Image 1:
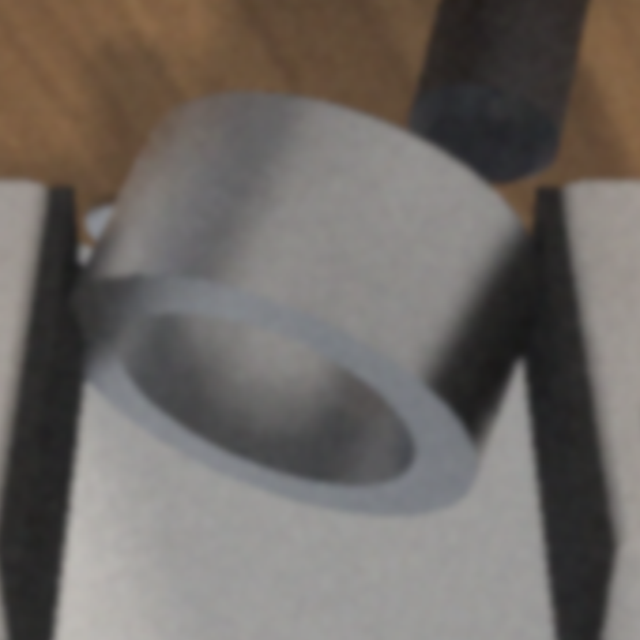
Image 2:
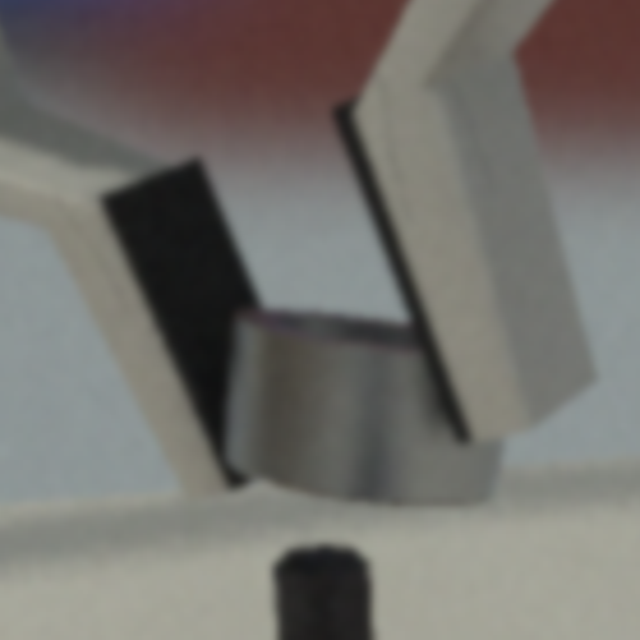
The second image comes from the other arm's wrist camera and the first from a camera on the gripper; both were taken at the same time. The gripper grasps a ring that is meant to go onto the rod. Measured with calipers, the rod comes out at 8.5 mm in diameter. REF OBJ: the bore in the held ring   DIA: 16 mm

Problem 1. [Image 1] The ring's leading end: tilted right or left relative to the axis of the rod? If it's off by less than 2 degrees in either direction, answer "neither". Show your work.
Leading end at [342, 223]
10 mm back along its center line: [274, 381]
If it were straight, that would be at [298, 382]
The difference has a component of 24.6 px left
At about 19.95 px/mm, that's 24.6 / 19.95 = 1.2 mm
Its rear end leans asin(1.2 / 10) = 7° that way, so its leading end points right
=> right
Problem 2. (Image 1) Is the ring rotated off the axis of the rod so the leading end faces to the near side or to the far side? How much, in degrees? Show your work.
Leading end at [342, 223]
10 mm back along its center line: [274, 381]
If it were straight, that would be at [298, 382]
The difference has a component of 7.3 px to the far side
At about 9.8 px/mm, that's 7.3 / 9.8 = 0.7 mm
Its rear end leans asin(0.7 / 10) = 4° that way, so its leading end points to the near side
=> 4 degrees to the near side
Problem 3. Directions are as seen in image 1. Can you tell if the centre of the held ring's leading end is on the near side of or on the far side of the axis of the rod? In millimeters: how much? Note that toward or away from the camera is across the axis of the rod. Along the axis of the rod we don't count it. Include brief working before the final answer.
Image 1: leading end at [342, 223], rod at [479, 150]
Image 2: leading end at [363, 475], rod at [320, 551]
Let g be the gap along the axis, d the offset away from image 1's camera, and s the offset to the right in image 1
s ≈ -6.1 mm
In image 1 it looks 5.3 mm out along the axis: 0.8 g + 0.6 d + 0.02 s = 5.3
In image 2 it looks 3.8 mm across the axis (right is positive): 0.74 d - 0.67 s = 3.8
Solving: g = 7.1 mm, d = -0.4 mm
=> 0.4 mm to the near side
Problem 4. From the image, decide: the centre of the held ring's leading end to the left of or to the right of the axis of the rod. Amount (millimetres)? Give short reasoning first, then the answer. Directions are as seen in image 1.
Leading end at [342, 223], rod at [479, 150]
Gap along the axis ≈ 7.1 mm
Pushed straight on, it lands at [371, 119]
Its miss has a component of 112.3 px left
Scale that way ≈ 18.34 px/mm
Offset = 112.3 / 18.34 = 6.1 mm
=> 6.1 mm left
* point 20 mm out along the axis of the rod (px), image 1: [405, 465]
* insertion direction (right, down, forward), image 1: [0.23, -0.80, 0.55]
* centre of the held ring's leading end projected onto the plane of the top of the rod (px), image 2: [367, 561]
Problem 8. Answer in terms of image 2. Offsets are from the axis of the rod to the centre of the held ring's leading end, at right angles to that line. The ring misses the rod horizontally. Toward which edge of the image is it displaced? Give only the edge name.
right
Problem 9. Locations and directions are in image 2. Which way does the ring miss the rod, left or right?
right
